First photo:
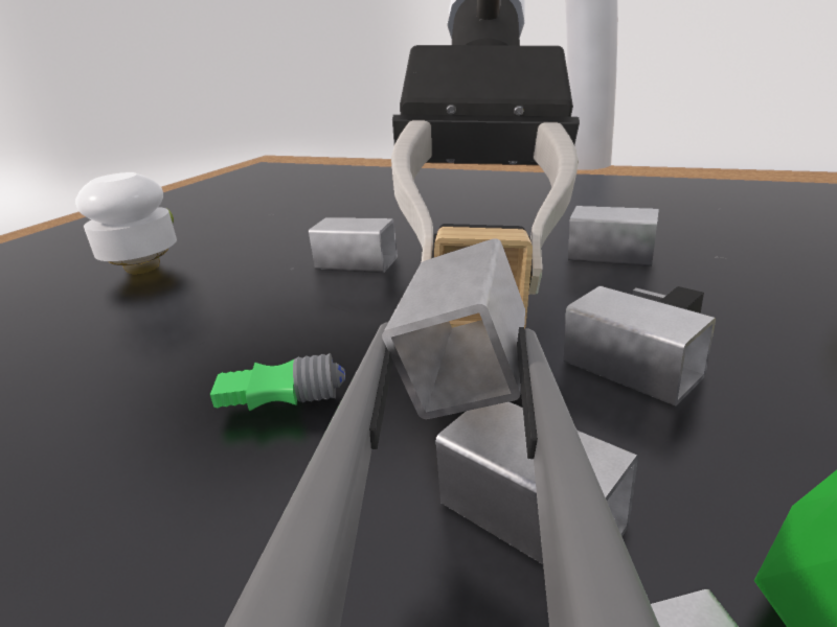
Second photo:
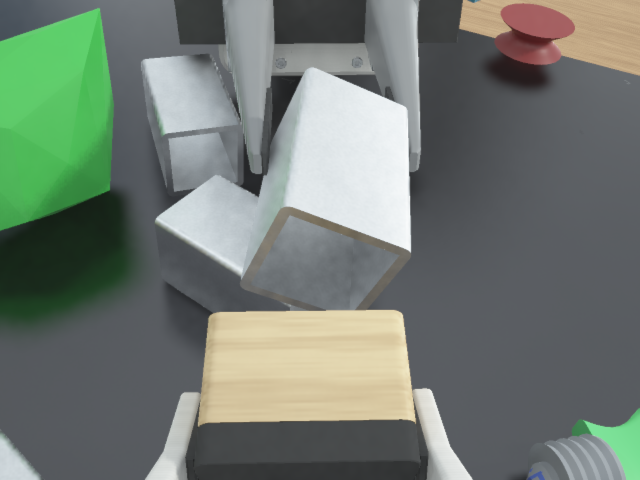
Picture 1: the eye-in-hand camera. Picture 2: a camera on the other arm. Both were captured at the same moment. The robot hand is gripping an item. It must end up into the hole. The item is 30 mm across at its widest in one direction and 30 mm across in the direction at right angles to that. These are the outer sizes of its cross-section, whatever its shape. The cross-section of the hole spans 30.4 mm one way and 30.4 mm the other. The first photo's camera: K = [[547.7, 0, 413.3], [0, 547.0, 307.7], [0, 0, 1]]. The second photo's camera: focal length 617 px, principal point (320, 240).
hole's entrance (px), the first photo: (481, 286)
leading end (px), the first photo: (472, 288)
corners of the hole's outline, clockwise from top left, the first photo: (442, 246), (524, 249), (517, 324), (440, 320)
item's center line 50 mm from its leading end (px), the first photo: (452, 360)
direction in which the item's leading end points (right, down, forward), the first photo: [0.20, -0.43, 0.88]
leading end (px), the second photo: (321, 270)
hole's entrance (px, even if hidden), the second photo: (306, 356)
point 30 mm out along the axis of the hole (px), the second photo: (305, 242)
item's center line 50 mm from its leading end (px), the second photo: (336, 134)
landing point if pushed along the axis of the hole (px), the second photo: (323, 345)
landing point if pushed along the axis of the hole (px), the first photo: (472, 273)
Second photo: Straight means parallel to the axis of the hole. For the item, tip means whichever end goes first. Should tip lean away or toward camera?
away
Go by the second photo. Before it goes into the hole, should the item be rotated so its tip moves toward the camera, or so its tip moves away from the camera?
It should be rotated so its tip moves away from the camera.
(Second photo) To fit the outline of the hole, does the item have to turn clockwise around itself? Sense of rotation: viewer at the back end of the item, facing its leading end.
yes
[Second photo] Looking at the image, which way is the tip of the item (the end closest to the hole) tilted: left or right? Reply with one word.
left
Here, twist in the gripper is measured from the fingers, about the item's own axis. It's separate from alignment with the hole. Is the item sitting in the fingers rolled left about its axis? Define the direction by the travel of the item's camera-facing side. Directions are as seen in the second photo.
no
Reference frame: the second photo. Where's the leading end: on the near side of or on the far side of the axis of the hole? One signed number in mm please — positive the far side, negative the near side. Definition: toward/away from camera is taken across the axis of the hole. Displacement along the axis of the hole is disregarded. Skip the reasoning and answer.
-4.7
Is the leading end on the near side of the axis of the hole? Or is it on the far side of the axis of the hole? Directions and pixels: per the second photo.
near side
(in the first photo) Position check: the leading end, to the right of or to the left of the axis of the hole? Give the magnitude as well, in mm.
left, 3.2 mm
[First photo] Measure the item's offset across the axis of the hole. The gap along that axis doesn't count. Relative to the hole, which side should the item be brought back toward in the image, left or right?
Right
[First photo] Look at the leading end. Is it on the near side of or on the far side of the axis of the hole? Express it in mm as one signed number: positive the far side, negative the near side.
-5.1
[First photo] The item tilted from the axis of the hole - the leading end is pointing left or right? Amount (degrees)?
right, 7 deg
